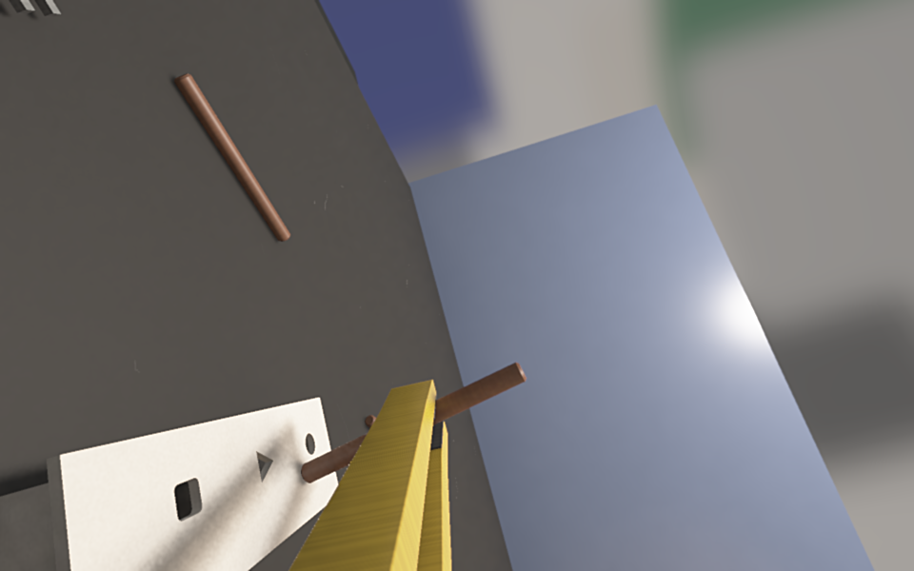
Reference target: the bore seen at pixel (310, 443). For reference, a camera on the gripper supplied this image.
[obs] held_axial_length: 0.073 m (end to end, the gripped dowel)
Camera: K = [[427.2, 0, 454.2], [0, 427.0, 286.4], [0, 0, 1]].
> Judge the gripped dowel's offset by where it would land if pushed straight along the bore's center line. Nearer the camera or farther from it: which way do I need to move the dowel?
Farther from it.
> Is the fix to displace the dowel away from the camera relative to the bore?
Yes
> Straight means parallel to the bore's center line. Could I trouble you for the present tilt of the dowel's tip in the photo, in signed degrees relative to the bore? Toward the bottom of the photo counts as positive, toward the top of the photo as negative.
+9°
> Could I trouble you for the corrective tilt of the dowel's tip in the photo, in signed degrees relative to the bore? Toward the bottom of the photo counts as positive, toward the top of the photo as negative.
-9°
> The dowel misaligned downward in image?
Yes
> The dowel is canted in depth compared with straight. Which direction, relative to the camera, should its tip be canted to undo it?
Toward the camera
